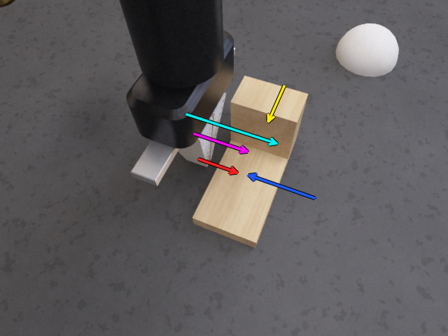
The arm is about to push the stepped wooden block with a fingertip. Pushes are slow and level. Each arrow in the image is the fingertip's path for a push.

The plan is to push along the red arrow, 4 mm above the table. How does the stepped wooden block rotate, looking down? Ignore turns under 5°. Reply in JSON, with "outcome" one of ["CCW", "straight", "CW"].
{"outcome": "CCW"}
